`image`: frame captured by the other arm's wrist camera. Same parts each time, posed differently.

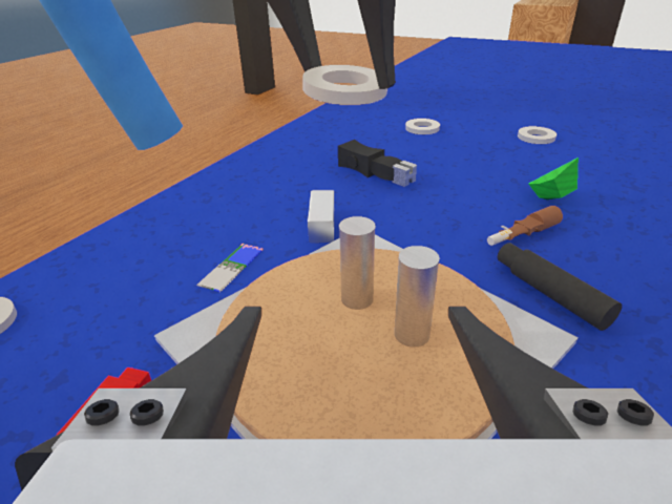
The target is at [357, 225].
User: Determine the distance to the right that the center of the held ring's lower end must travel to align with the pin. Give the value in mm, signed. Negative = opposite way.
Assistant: +4.6
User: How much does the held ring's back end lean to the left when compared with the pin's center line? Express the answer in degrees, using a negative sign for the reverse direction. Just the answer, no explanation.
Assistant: -4.0
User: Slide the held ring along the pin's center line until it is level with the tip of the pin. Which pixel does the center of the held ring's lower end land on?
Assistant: [346, 220]
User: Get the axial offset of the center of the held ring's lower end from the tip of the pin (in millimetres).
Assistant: 58.0

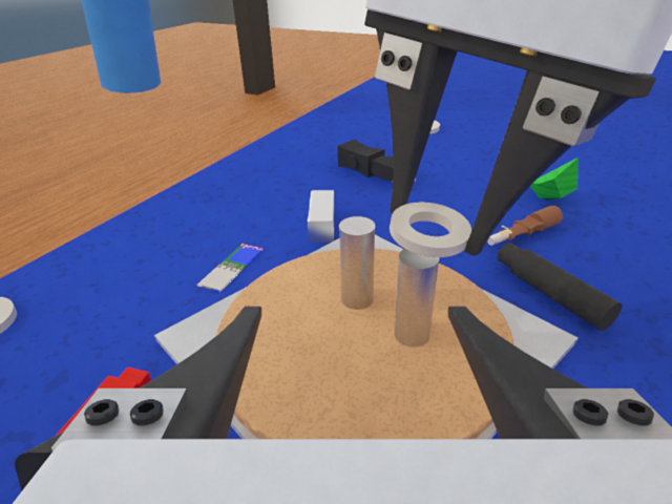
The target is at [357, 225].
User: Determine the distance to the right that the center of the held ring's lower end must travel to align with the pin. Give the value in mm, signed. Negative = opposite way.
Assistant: -30.6
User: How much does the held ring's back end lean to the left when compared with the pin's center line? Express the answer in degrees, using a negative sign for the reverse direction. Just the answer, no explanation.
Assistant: -5.3
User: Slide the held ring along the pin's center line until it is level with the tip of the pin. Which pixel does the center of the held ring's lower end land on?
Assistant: [427, 243]
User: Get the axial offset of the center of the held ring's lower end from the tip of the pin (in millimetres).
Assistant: 5.0

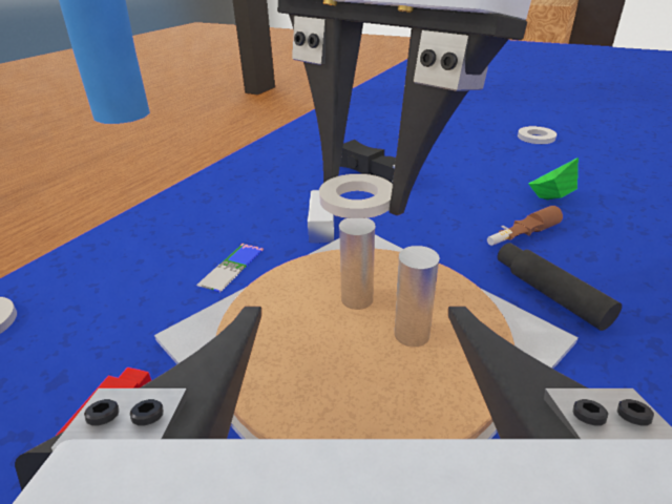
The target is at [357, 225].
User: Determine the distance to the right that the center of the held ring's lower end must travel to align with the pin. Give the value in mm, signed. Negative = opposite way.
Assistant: 0.0
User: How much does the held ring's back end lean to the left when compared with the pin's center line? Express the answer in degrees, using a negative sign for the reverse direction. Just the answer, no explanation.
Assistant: 0.0
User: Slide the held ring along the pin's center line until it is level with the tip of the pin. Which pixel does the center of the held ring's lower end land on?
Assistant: [357, 225]
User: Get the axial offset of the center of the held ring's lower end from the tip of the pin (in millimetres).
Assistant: 12.7

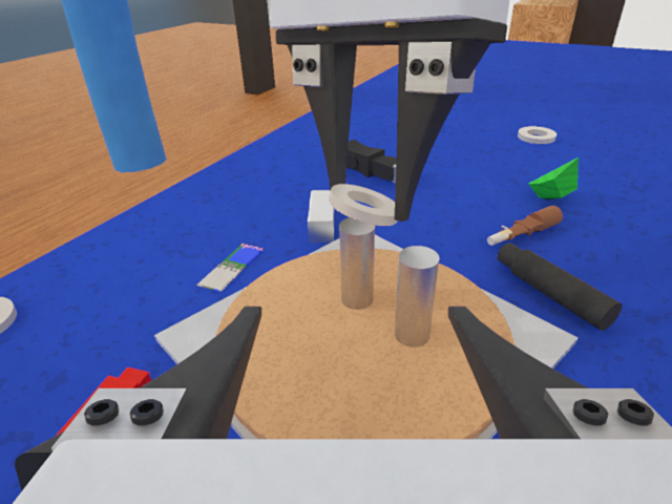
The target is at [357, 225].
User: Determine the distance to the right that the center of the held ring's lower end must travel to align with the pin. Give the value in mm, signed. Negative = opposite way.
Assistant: -2.6
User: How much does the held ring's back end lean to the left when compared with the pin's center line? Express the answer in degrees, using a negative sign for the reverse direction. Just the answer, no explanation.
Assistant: -17.8
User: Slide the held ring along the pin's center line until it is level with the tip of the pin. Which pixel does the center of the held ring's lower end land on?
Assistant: [362, 220]
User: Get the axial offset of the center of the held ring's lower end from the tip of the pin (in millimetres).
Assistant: 5.9

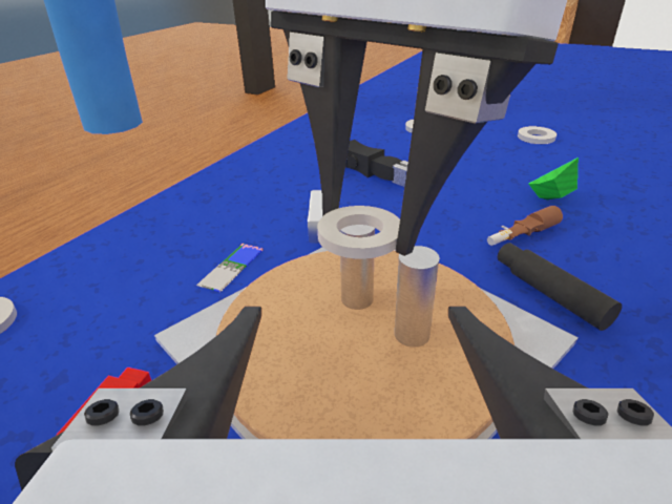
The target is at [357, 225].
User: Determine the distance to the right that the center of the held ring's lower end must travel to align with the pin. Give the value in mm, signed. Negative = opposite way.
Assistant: -1.1
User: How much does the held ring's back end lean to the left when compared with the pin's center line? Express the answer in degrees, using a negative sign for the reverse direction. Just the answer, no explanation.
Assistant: -0.7
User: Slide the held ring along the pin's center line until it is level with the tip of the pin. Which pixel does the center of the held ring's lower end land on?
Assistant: [359, 259]
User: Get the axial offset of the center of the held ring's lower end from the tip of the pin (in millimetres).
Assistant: 10.9

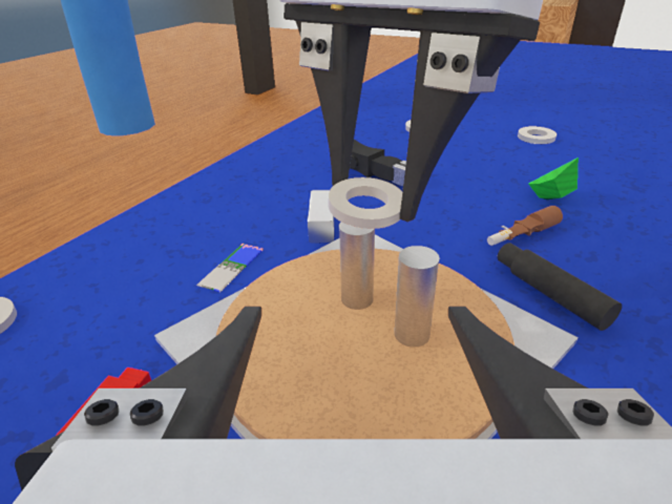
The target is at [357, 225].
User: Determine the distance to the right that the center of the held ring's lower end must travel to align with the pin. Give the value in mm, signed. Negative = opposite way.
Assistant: -3.9
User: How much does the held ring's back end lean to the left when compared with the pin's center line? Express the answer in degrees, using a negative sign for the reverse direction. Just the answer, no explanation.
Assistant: -4.4
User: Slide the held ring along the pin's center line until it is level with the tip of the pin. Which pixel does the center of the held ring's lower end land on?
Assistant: [365, 230]
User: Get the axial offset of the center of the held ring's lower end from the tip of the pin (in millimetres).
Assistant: 11.9
